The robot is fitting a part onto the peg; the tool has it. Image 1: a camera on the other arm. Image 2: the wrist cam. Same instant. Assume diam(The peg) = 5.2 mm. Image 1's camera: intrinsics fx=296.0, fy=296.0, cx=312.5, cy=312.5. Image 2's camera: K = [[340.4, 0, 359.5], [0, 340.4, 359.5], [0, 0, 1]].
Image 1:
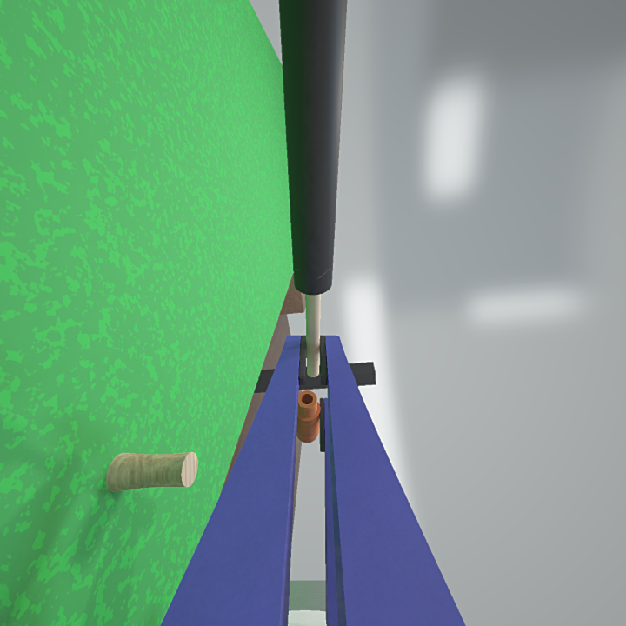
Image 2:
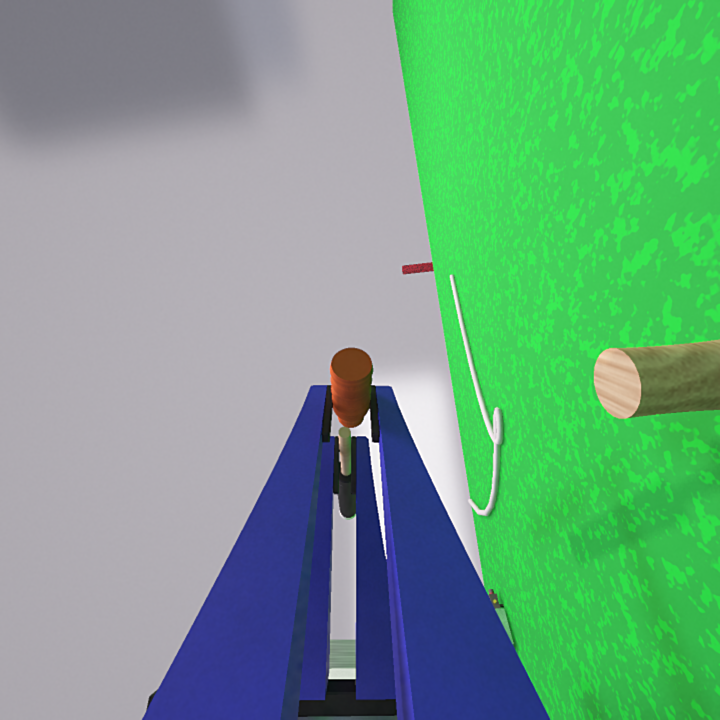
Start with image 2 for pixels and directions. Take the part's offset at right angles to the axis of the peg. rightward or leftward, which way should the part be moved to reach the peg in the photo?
leftward
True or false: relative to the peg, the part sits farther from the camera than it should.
False
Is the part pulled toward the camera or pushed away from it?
pulled
